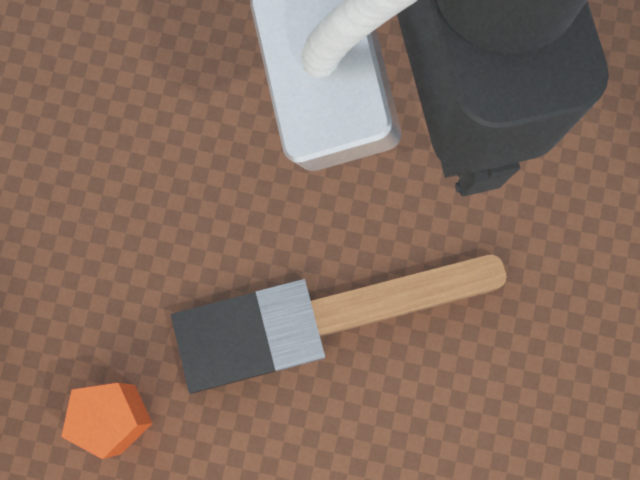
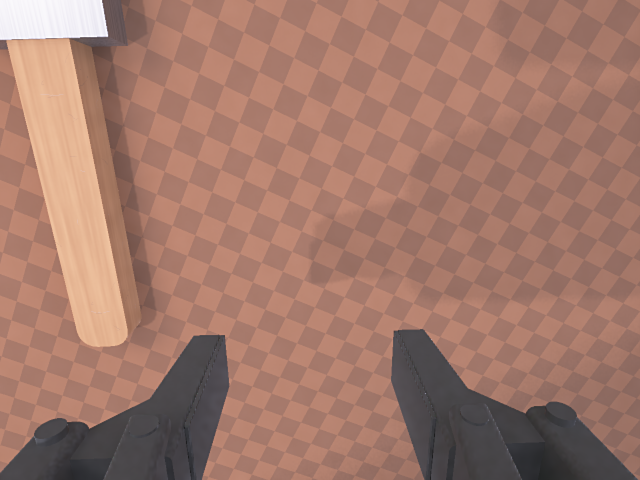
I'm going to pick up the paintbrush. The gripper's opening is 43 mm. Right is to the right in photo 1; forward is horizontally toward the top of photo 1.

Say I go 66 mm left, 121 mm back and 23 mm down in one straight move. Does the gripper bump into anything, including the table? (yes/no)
no
